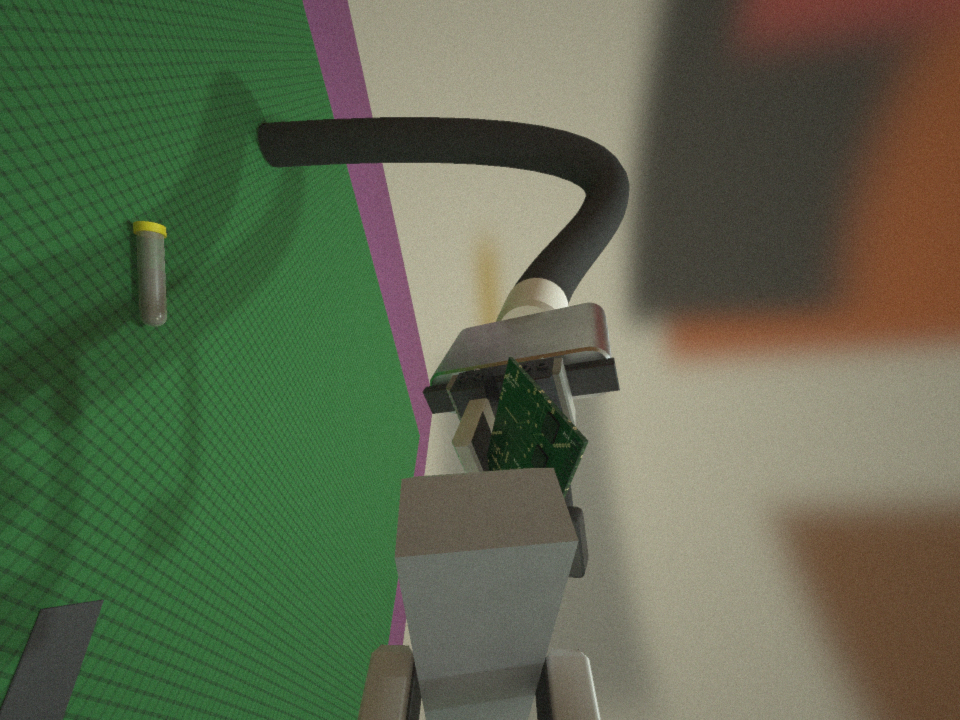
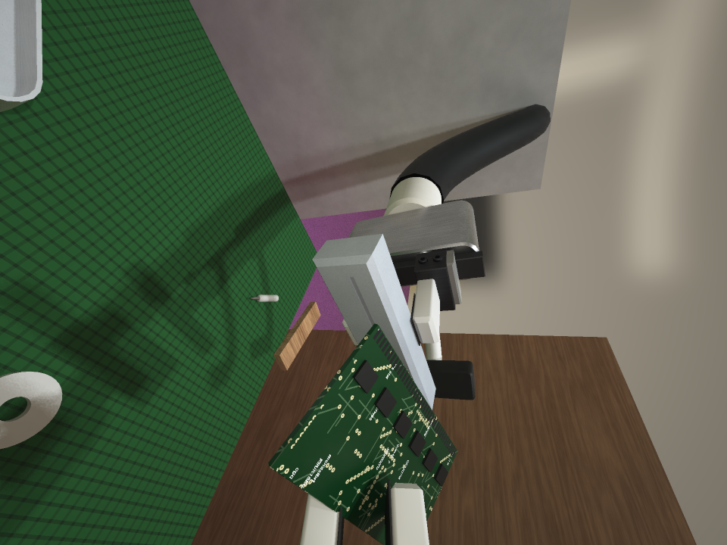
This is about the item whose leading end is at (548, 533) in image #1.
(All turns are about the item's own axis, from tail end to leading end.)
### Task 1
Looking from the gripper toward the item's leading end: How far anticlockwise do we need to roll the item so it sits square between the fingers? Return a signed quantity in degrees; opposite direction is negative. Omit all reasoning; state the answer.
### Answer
-33

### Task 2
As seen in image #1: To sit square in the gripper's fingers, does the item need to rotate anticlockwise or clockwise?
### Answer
Anticlockwise

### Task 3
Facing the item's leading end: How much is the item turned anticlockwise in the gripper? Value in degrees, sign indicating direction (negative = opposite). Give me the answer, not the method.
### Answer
-33

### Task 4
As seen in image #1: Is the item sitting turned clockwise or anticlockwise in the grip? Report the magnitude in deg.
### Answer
Clockwise, 33°
